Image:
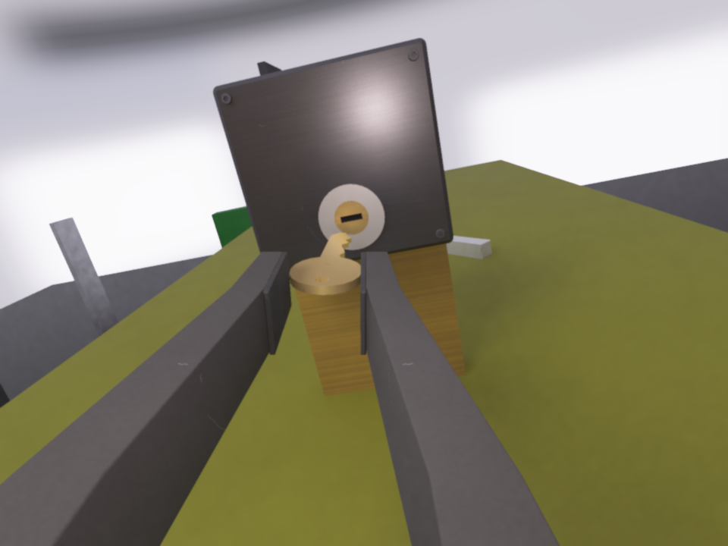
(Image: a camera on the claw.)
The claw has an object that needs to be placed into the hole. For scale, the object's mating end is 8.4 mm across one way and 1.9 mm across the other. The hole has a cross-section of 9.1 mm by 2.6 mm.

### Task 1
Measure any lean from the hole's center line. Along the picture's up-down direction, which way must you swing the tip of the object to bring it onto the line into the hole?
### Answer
Downward

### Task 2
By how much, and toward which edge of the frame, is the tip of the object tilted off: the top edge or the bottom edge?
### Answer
5° toward the top edge

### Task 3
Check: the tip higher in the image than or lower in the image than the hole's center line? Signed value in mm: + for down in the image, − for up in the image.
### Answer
5.1

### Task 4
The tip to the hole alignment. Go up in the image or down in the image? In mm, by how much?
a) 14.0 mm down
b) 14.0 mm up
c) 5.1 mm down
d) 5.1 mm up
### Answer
d

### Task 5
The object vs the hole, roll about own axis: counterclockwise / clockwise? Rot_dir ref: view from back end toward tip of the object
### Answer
Clockwise

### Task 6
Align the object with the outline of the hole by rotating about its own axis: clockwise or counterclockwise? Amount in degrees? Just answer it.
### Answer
Counterclockwise, 12 deg

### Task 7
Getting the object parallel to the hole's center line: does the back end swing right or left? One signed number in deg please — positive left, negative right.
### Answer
-3
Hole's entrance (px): (351, 217)
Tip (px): (342, 235)
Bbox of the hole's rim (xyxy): [340, 212, 362, 223]
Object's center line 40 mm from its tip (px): (325, 277)
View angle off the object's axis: 21 deg
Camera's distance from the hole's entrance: 17.6 cm
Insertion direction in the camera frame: [0.04, -0.33, 0.94]
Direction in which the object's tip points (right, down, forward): [0.09, -0.41, 0.91]

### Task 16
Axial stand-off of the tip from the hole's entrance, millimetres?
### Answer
Can't tell exactly when looking along the axis: roughly 0 to 11 mm. A look from the side would settle it.
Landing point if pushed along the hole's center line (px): (344, 230)
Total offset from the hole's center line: 5.9 mm
